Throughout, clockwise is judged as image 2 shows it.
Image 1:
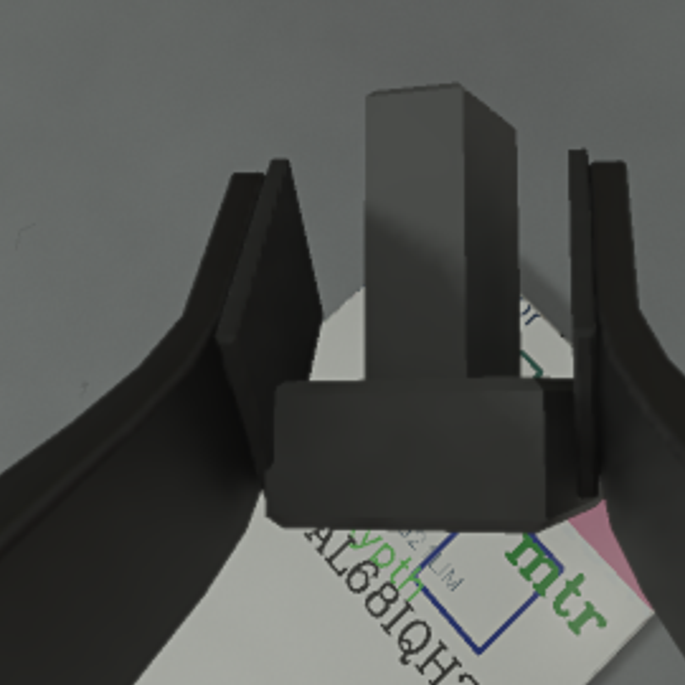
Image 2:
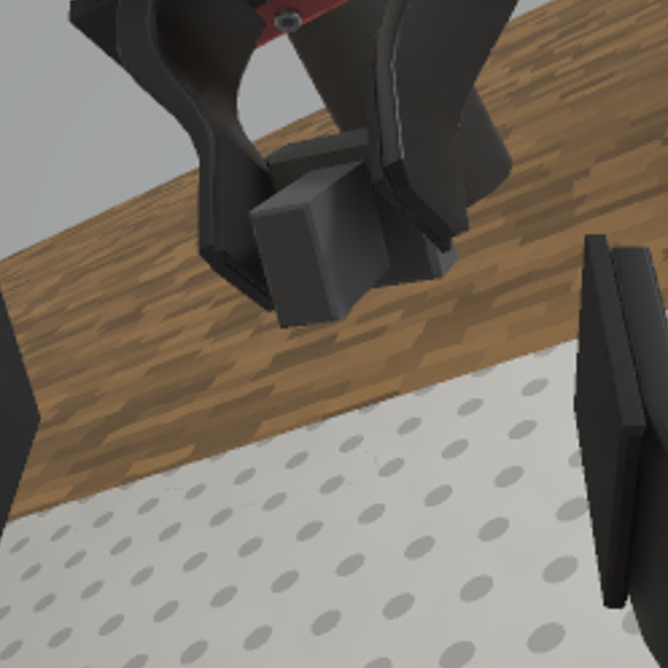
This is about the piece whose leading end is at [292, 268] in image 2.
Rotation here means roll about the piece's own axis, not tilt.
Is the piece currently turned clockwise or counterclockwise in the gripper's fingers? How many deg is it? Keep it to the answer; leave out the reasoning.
Clockwise, 13 degrees

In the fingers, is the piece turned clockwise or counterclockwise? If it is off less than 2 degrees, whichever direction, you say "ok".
Clockwise
